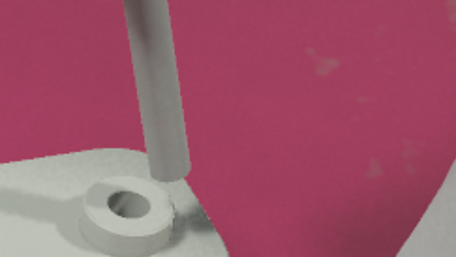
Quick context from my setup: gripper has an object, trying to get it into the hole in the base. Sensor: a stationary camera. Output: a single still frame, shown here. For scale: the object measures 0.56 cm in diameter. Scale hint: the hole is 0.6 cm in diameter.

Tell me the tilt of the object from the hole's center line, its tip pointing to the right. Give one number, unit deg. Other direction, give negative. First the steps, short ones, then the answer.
Tip at (170, 169)
20 mm back along its center line: (152, 53)
If it were straight, that would be at (195, 54)
The difference has a component of 41.9 px to the left
At about 7.63 px/mm, that's 41.9 / 7.63 = 5.5 mm
Its upper end leans asin(5.5 / 20) = 16° that way, so its tip points to the right
=> 16

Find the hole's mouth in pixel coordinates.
(129, 203)

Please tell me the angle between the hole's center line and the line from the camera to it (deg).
50 deg

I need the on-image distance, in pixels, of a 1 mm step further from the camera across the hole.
4.5

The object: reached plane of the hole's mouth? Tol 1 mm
no

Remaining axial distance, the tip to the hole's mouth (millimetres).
7.2 mm

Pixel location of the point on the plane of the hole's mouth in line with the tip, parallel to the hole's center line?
(161, 208)

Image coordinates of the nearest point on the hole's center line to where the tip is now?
(137, 165)
